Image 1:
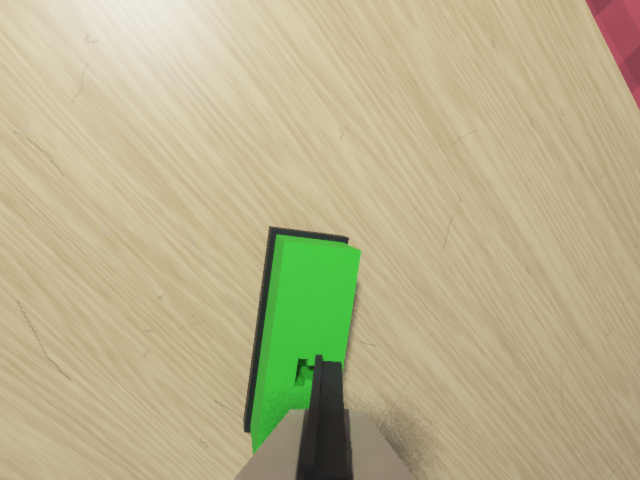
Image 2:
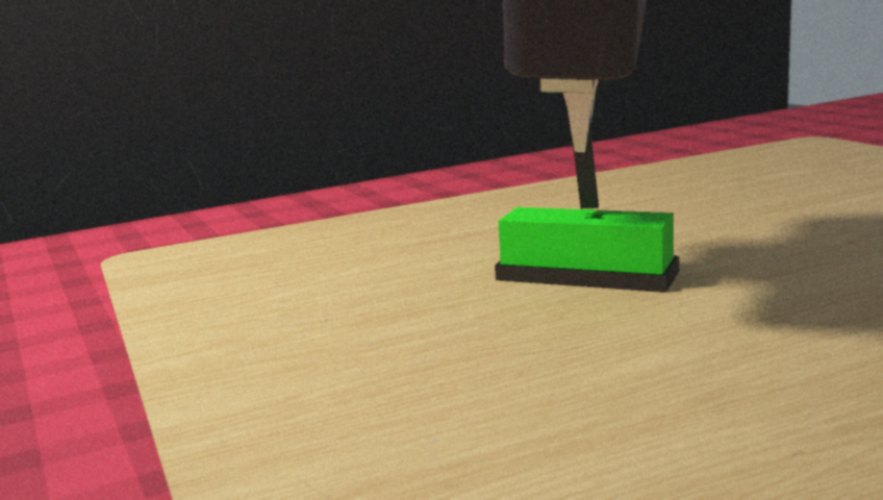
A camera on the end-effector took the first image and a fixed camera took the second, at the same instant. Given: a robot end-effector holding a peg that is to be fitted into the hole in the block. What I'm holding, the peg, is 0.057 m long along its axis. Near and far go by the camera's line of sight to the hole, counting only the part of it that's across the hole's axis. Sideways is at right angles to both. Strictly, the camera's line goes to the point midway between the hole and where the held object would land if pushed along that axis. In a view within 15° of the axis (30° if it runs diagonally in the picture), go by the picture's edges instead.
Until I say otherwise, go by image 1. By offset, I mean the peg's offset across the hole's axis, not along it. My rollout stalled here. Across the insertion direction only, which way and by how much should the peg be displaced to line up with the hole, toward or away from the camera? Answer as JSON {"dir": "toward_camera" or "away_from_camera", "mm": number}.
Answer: {"dir": "away_from_camera", "mm": 1.0}
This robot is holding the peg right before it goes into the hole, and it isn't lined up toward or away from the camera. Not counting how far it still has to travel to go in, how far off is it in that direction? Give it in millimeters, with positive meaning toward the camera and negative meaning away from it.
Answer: +1.0 mm
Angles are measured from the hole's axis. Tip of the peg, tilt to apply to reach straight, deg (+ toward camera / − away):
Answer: 8.9°
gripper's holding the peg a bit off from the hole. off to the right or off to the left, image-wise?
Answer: to the right
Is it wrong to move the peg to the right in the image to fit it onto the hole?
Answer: Yes
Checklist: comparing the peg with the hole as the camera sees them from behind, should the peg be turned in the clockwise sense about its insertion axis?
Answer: Yes
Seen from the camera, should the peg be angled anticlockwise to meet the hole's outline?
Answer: No
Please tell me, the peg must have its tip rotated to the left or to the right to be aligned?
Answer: To the left.
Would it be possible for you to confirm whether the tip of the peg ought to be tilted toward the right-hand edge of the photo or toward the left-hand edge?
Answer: It ought to be tilted toward the left-hand edge.
